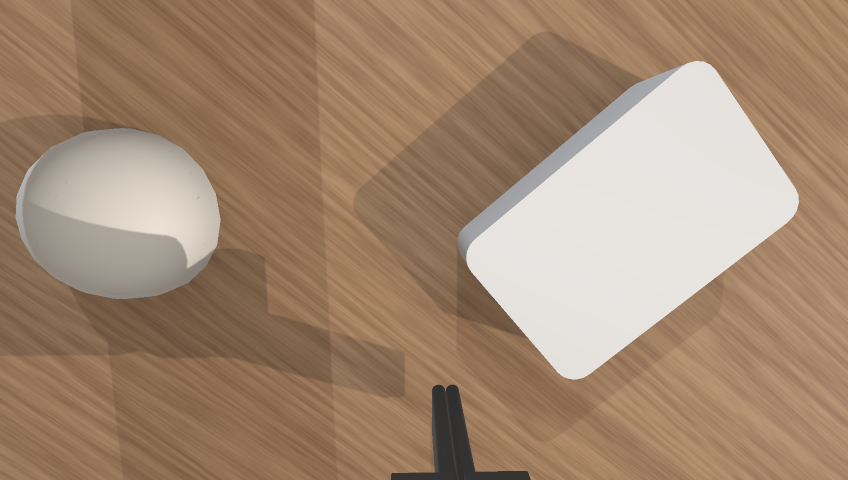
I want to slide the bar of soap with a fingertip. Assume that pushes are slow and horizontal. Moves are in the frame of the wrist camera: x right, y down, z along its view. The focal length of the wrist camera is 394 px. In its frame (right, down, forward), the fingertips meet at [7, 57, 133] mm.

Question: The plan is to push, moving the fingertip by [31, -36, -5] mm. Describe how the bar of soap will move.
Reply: It slides along with almost no turn.

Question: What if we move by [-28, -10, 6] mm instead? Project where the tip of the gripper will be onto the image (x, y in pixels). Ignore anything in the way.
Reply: [364, 373]

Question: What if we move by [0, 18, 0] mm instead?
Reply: [445, 462]
